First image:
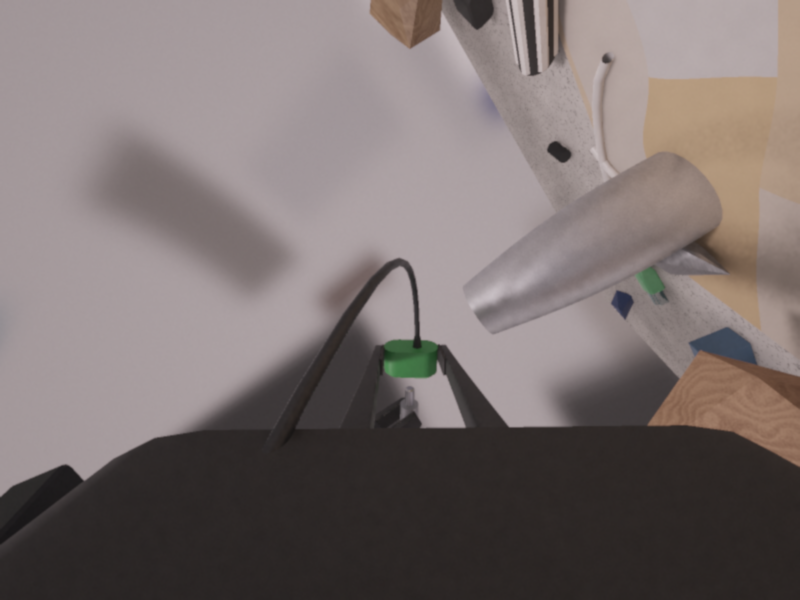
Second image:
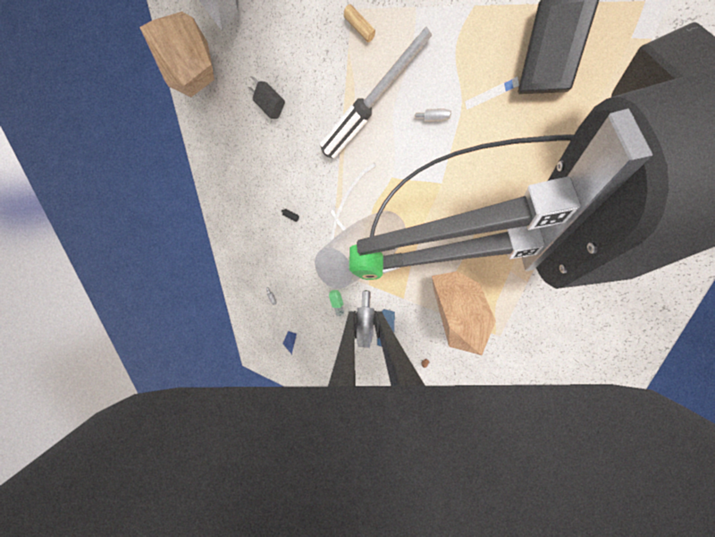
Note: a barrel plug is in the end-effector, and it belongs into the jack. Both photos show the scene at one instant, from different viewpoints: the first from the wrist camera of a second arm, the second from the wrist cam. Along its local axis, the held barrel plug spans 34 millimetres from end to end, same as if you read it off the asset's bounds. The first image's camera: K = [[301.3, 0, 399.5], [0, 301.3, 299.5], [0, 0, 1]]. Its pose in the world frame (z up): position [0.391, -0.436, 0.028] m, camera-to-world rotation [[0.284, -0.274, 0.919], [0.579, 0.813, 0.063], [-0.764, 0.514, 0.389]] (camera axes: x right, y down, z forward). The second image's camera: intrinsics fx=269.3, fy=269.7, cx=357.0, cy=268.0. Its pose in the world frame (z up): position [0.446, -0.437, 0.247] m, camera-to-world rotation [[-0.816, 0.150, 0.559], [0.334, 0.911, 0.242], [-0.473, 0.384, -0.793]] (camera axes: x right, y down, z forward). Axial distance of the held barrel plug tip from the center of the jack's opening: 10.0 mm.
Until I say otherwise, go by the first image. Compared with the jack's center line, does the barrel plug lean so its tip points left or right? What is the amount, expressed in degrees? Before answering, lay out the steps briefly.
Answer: Tip at [409, 387]
10 mm back along its center line: [409, 402]
If it were straight, that would be at [409, 403]
The difference has a component of 0.3 px left
At about 1.73 px/mm, that's 0.3 / 1.73 = 0.2 mm
Its back end leans asin(0.2 / 10) = 1° that way, so its tip points right
=> 1° right

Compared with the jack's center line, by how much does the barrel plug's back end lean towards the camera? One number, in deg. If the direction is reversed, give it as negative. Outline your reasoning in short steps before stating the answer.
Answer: Tip at [409, 387]
10 mm back along its center line: [409, 402]
If it were straight, that would be at [409, 403]
The difference has a component of 0.4 px away from the camera
At about 1.05 px/mm, that's 0.4 / 1.05 = 0.4 mm
Its back end leans asin(0.4 / 10) = 2° that way, so its tip points towards the camera
=> -2

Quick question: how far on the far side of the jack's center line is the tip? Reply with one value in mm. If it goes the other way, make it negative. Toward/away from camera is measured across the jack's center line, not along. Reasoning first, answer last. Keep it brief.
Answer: The first image: tip at [409, 387], jack at [416, 373]
The second image: tip at [366, 290], jack at [369, 276]
Let g be the gap along the axis, d the offset away from the first image's camera, and s the offset to the right in the first image
s ≈ -4.0 mm
In the first image it looks 8.3 mm out along the axis: 0.87 g - 0.5 d - 0.01 s = 8.3
In the second image it looks -2.1 mm across the axis (right is positive): -0.95 d + 0.32 s = -2.1
Solving: g = 10.0 mm, d = 0.9 mm
=> 0.9
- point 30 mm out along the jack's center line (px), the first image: [416, 418]
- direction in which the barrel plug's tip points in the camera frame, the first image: [0.01, -0.95, -0.32]
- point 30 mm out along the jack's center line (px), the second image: [369, 323]
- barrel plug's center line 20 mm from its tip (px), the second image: [365, 323]
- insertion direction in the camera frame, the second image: [0.01, -0.96, 0.28]
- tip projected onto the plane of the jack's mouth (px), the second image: [366, 275]
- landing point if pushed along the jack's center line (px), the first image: [409, 372]

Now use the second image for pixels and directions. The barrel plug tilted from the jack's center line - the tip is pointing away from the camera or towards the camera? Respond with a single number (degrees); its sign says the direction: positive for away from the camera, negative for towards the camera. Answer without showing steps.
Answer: 0

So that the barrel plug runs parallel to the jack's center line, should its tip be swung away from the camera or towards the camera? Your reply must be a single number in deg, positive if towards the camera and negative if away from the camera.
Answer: 0
